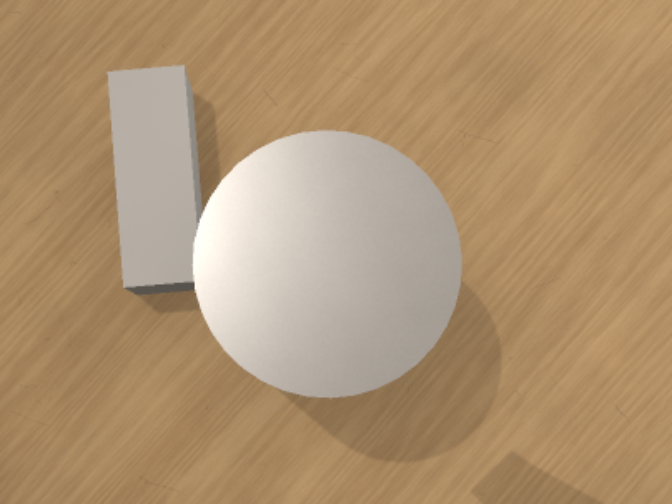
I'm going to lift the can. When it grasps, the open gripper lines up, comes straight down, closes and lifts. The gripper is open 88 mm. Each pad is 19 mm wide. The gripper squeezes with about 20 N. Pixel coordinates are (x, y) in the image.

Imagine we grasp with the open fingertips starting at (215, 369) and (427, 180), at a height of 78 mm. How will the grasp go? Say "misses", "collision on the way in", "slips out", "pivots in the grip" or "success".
success
